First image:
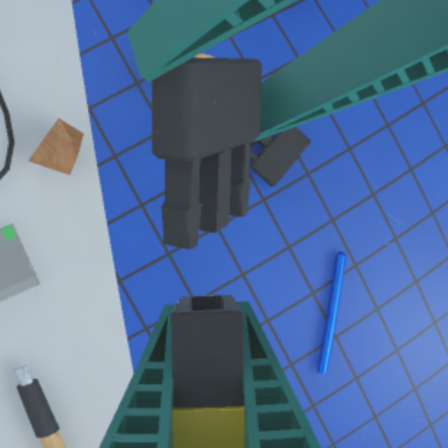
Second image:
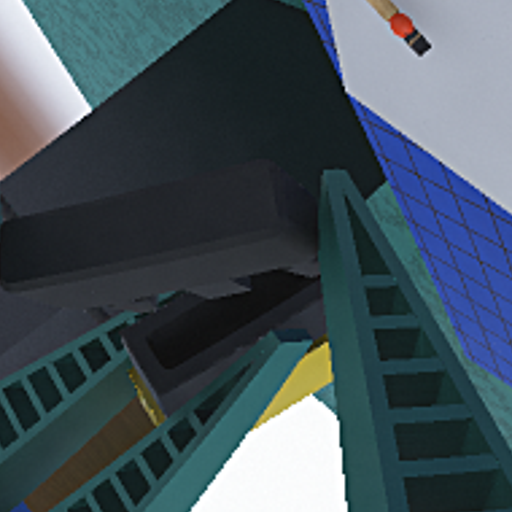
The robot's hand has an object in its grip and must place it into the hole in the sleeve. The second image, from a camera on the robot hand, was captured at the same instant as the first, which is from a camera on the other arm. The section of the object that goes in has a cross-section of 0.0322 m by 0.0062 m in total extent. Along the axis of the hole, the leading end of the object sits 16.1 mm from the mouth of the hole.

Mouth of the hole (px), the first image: x=206, y=302
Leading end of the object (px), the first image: x=209, y=227
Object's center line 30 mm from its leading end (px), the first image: x=213, y=86
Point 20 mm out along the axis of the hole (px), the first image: x=203, y=210
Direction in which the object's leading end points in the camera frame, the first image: [0.00, 0.98, 0.18]
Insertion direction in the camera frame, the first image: [0.03, 0.99, -0.16]
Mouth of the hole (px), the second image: x=245, y=300
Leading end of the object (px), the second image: x=228, y=274
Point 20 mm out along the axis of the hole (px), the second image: x=237, y=248
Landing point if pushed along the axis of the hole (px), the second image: x=235, y=313
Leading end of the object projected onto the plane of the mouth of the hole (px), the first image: x=211, y=303

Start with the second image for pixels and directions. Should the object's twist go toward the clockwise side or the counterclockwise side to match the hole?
counterclockwise

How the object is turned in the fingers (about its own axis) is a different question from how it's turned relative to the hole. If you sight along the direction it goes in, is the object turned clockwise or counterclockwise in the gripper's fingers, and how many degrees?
Counterclockwise, 8.2 degrees

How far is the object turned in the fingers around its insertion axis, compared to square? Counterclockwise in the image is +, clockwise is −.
8.2°

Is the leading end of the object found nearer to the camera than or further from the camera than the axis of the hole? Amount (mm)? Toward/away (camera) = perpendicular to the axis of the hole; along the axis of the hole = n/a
Nearer, 2.0 mm

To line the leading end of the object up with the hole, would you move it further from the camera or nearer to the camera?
Further

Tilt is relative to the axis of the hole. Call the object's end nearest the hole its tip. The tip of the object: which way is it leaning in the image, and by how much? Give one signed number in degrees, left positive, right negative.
-16.1°

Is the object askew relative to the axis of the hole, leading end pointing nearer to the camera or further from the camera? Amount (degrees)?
Further, 11.8°

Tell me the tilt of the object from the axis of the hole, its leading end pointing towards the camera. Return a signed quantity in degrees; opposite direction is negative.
-11.8

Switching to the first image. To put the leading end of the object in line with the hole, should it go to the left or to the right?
Left

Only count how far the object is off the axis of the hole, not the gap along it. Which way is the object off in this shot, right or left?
It's off to the right.
